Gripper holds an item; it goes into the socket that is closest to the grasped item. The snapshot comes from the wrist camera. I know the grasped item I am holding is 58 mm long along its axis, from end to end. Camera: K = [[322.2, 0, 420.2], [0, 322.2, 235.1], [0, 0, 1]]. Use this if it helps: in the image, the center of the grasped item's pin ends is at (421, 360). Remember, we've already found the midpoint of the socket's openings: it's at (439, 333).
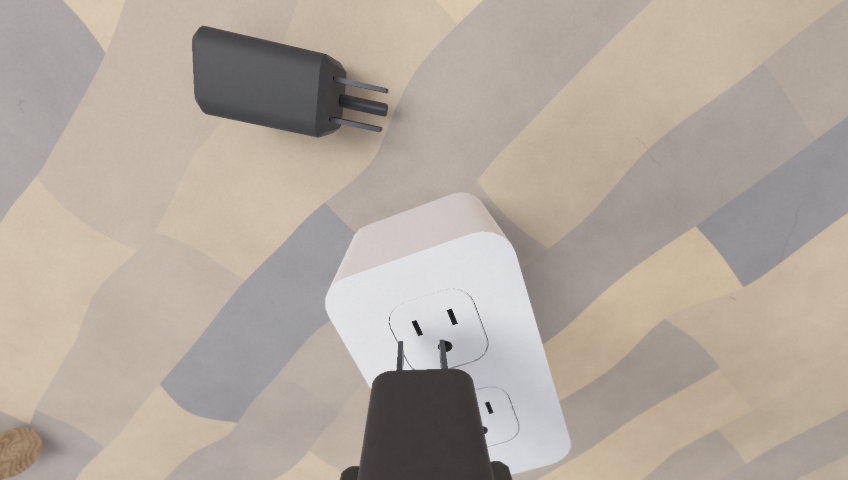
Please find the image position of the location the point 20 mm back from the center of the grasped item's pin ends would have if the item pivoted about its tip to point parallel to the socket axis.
(423, 416)

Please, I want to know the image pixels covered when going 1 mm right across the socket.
2.9

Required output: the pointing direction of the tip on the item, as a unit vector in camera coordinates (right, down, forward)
[-0.02, -0.37, 0.93]

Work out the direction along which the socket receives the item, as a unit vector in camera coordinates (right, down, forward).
[-0.02, -0.37, 0.93]

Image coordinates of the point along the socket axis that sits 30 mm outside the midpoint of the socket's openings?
(447, 409)

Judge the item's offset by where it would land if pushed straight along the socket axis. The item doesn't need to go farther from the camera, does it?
No, it doesn't.

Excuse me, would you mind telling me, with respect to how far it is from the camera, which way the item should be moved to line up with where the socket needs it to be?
Nearer the camera

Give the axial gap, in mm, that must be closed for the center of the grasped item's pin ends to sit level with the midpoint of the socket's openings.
10.5 mm

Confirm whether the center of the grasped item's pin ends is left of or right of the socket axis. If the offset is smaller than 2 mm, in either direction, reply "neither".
Left

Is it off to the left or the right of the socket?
left

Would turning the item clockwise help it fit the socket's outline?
No.

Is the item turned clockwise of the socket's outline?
Yes.

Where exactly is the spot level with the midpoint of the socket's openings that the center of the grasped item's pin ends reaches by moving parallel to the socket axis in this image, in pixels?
(421, 338)

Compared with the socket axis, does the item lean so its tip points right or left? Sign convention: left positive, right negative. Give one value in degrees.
0

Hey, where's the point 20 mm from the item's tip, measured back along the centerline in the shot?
(423, 416)

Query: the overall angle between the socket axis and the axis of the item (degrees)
0
